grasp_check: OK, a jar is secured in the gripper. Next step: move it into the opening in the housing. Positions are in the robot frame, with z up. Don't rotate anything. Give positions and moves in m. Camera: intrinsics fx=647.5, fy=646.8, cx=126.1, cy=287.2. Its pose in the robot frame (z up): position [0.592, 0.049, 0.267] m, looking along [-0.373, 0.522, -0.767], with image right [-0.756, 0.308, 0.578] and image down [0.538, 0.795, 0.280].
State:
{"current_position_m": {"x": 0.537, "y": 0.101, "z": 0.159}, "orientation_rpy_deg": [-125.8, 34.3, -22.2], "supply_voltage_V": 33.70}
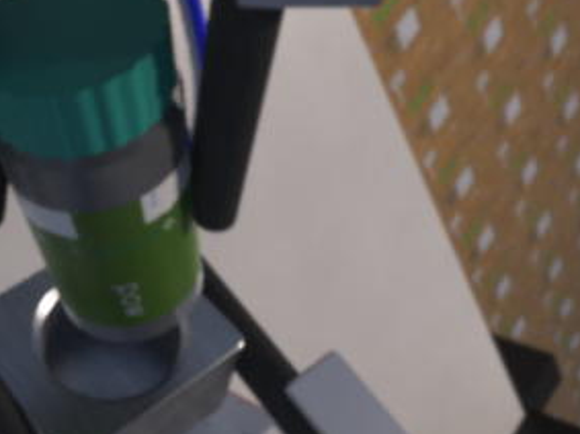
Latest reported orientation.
[-125.8, 34.3, -22.2]
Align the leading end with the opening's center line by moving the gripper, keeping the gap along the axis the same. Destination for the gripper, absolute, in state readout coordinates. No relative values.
{"x": 0.541, "y": 0.099, "z": 0.156}
